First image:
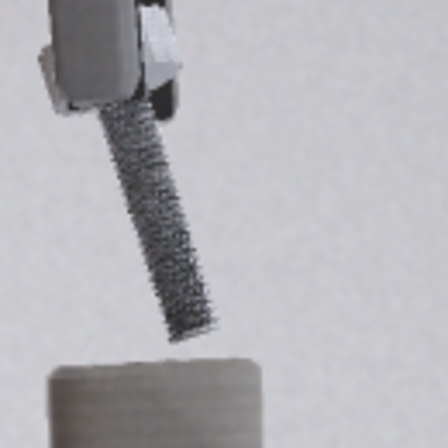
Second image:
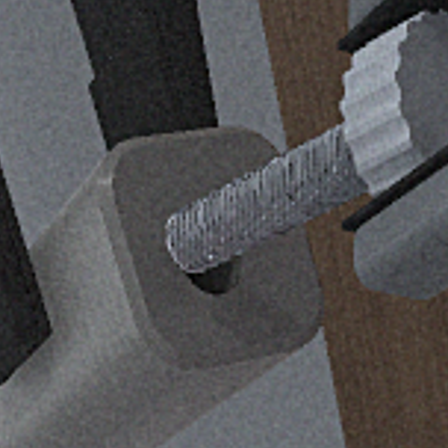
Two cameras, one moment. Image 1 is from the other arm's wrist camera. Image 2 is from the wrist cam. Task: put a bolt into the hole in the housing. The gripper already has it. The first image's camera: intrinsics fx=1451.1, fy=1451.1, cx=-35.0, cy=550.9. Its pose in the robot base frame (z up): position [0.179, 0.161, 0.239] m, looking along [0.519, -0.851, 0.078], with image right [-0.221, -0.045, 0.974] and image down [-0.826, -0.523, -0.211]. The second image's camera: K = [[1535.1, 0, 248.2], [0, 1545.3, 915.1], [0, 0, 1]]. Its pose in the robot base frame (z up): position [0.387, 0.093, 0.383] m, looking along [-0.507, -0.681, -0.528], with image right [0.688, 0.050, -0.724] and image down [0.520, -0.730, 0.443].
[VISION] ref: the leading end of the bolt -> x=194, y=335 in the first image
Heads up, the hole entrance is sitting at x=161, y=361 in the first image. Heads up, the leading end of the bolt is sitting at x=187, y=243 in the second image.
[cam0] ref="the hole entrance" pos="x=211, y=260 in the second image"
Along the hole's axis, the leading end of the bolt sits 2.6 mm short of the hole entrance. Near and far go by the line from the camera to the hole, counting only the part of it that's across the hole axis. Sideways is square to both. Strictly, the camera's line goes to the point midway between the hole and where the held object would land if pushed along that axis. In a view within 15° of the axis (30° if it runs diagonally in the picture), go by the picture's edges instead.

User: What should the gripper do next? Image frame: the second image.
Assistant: Tilt the bolt's tail end 11° toward the top of the picture and 11° nearer to the camera, pivoting on its leading end. Move the bolt 2.7 mm toward the bottom of the picture and 2.7 mm further from the camera. Then slide it straight in.
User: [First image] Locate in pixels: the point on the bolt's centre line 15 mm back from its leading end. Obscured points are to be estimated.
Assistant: x=153, y=201
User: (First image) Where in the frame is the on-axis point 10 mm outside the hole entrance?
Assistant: x=158, y=268
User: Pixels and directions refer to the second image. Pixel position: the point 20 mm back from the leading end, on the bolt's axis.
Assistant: x=336, y=167
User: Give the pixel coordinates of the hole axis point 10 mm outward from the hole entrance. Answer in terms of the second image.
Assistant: x=257, y=219
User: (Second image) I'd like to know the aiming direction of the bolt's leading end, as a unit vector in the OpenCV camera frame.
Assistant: [-0.67, 0.00, 0.74]
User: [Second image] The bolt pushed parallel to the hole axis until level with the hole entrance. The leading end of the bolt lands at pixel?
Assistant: x=177, y=253
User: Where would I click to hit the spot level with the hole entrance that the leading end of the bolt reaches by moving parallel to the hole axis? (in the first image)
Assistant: x=195, y=359
